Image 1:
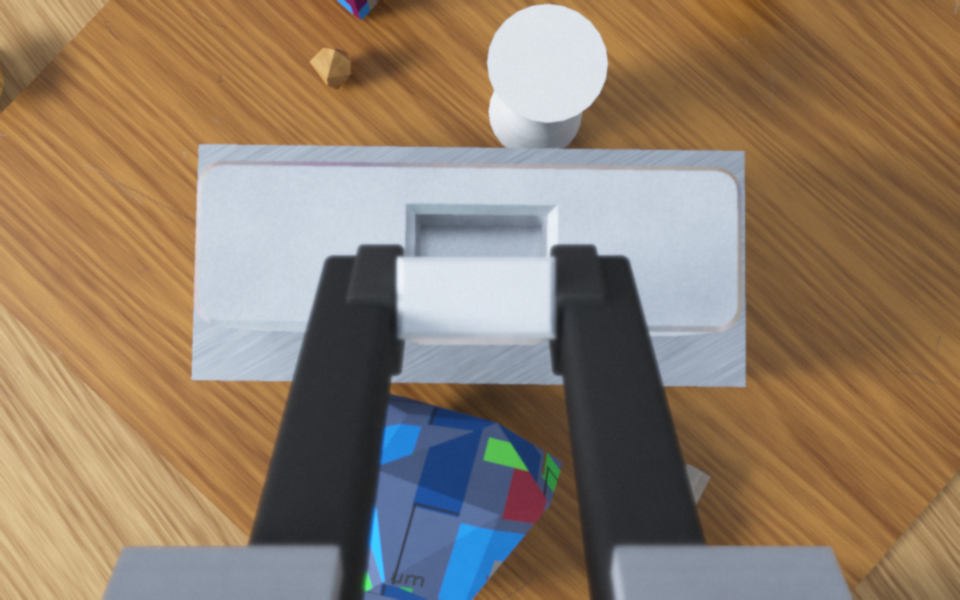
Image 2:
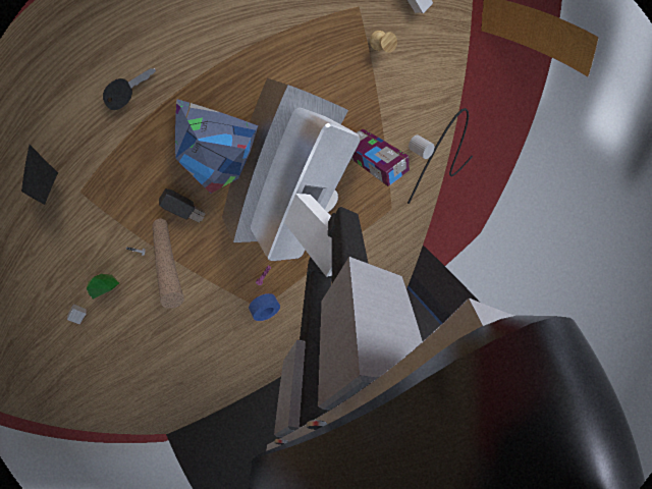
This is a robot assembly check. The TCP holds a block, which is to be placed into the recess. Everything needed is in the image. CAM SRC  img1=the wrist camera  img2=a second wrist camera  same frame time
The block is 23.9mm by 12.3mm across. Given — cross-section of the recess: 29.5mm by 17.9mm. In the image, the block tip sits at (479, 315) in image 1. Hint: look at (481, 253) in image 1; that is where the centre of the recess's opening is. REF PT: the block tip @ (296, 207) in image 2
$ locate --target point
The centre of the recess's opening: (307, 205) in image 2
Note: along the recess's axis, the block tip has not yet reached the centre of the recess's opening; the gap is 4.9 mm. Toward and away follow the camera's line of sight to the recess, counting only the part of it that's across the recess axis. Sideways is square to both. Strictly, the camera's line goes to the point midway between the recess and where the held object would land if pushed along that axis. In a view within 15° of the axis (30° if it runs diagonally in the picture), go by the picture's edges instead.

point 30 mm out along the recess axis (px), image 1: (481, 235)
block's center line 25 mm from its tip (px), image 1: (478, 308)
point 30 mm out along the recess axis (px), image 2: (329, 229)
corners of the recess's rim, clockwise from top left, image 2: (306, 187), (324, 190), (309, 221), (291, 221)
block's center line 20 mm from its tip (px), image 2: (310, 224)
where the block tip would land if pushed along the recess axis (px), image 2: (293, 204)
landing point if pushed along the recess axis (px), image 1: (478, 316)

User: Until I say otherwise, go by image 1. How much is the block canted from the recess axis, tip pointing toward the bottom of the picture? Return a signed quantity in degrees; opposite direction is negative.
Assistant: 1

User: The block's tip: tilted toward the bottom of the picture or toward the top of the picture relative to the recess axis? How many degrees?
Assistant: 1 degree down

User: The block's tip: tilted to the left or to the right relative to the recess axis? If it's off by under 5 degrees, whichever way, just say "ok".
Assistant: ok

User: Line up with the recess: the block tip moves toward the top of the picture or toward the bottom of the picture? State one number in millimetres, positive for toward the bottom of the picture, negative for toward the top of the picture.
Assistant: -14

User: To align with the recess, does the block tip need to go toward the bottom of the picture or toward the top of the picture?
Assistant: up
